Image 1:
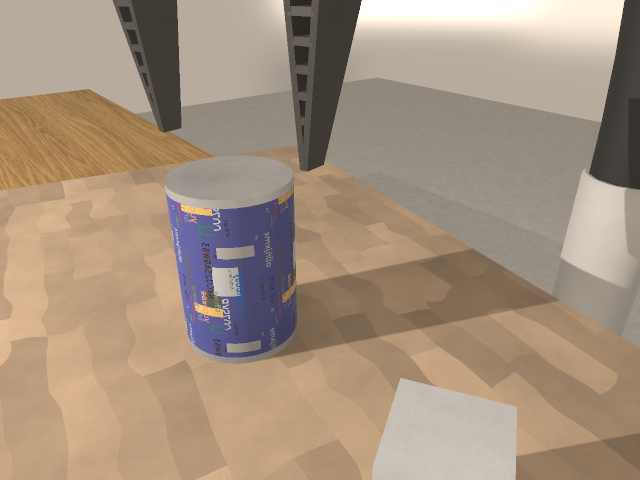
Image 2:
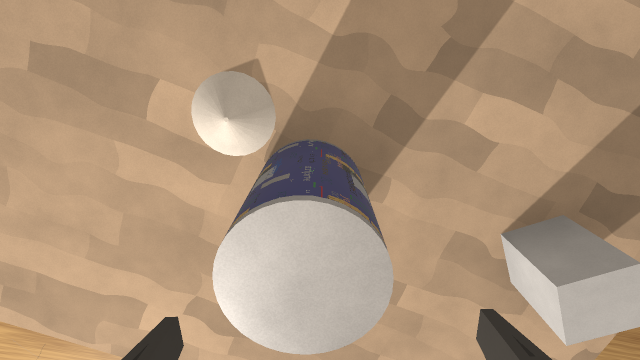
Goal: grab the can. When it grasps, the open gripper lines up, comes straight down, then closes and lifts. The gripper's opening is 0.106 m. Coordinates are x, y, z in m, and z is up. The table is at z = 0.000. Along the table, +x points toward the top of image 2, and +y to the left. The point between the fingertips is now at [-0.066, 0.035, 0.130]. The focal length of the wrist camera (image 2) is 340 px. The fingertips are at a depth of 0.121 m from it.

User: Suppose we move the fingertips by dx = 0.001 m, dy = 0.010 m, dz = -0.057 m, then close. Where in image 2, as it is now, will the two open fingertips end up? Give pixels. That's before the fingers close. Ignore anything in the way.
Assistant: [205, 247] and [410, 241]

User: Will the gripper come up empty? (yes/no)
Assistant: no

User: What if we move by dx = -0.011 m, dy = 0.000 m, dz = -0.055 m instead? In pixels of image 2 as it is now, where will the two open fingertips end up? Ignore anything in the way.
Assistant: [224, 270] and [428, 264]

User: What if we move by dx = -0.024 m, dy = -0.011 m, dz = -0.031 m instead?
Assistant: [236, 322] and [464, 316]
